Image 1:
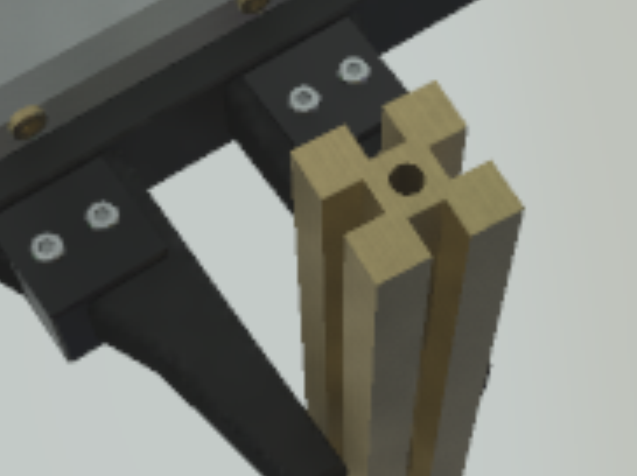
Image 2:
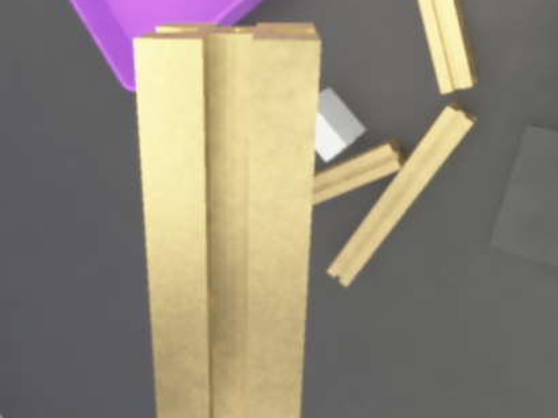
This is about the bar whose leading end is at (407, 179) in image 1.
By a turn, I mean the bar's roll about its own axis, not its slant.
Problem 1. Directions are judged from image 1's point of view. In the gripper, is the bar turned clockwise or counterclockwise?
Clockwise
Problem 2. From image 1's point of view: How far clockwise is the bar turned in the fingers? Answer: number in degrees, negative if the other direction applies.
4
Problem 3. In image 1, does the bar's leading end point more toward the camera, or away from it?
Toward
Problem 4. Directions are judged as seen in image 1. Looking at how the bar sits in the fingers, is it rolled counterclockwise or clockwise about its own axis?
Clockwise
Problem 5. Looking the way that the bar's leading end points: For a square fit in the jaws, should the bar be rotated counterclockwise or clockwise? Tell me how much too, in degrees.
4 deg clockwise
